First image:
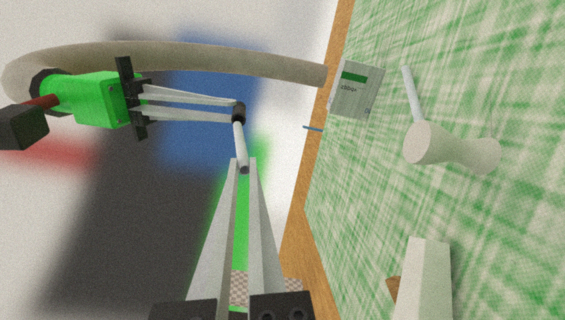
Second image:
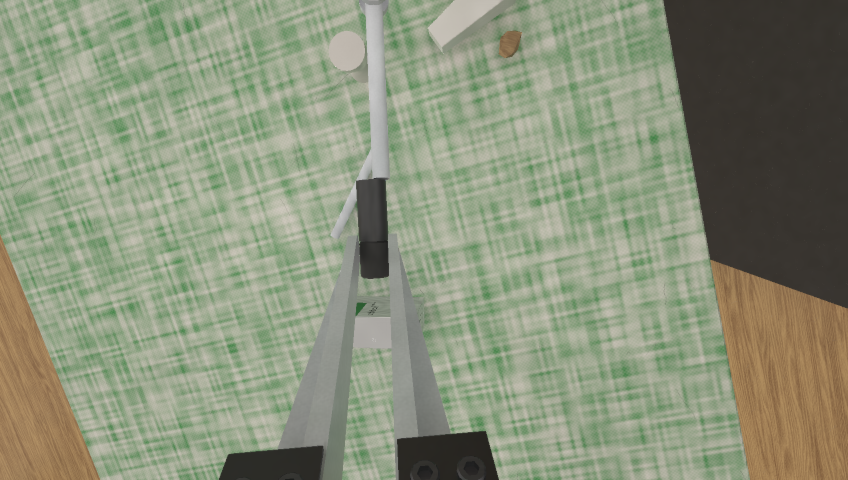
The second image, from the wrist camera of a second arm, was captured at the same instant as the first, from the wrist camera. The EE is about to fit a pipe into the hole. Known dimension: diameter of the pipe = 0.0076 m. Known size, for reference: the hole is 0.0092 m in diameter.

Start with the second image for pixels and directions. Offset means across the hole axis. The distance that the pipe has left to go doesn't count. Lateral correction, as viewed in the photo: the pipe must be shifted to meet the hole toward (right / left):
Left

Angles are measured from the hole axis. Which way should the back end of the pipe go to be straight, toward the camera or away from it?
Toward the camera, by 4.7°.

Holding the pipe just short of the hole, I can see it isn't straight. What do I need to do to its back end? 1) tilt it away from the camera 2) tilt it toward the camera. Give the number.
2

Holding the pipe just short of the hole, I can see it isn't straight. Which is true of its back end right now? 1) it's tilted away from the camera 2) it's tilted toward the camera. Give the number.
1

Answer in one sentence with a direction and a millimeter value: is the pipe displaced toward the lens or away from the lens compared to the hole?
It is displaced 1.6 mm toward the lens.

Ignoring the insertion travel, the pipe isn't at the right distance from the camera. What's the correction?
Move it farther from the camera.

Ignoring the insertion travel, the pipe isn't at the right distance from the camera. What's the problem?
It's too close to the camera.
